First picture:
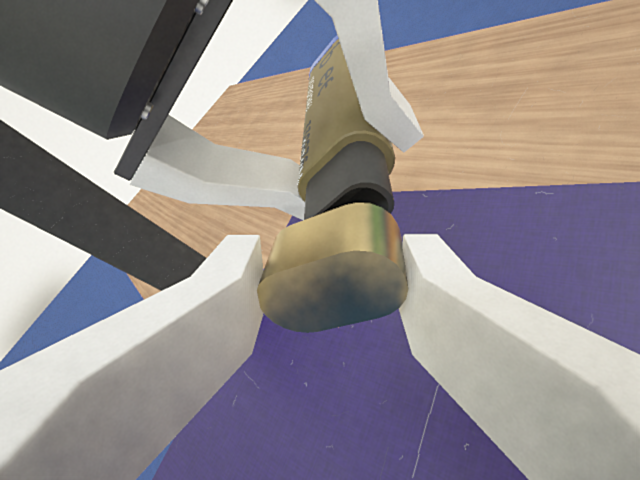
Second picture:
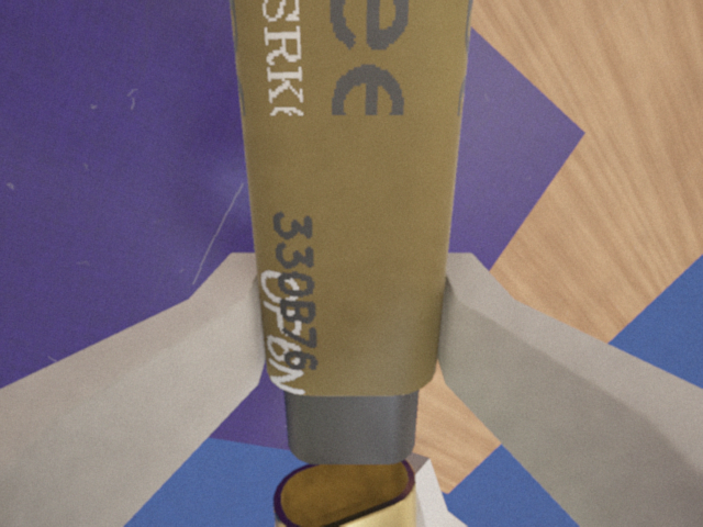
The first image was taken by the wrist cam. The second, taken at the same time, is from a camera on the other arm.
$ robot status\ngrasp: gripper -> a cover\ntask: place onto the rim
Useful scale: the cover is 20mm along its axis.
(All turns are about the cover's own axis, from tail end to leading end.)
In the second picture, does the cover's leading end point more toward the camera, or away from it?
toward
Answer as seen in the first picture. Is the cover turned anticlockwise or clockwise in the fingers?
anticlockwise
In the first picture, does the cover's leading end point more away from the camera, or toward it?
away
